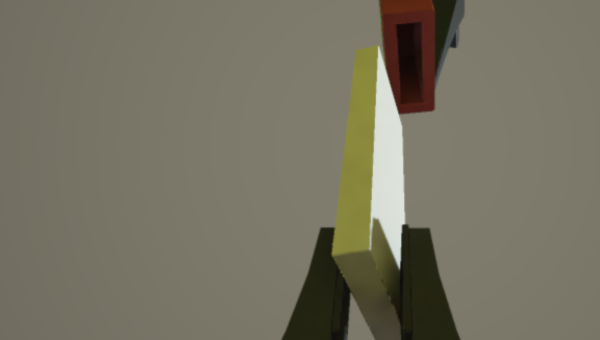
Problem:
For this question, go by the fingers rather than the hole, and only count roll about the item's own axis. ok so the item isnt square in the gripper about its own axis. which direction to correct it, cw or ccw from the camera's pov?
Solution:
cw
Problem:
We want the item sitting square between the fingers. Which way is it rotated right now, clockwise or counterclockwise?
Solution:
Right now it's rotated counterclockwise, by 14.3°.
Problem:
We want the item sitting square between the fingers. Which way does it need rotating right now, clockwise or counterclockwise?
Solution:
It needs rotating clockwise, by 14.3°.
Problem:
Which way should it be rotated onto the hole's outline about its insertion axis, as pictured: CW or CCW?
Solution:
CW
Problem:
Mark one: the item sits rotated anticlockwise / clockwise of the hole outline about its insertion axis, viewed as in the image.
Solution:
anticlockwise
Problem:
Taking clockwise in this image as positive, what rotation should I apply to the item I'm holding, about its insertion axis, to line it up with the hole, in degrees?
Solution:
+10.0°
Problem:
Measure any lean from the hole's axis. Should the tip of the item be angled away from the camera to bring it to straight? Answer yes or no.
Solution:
no
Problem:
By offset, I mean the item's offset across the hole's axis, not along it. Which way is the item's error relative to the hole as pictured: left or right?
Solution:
Left
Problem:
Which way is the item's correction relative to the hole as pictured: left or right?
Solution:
Right
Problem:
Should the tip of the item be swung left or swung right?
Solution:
It should be swung left.
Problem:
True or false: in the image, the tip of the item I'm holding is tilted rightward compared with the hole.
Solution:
True
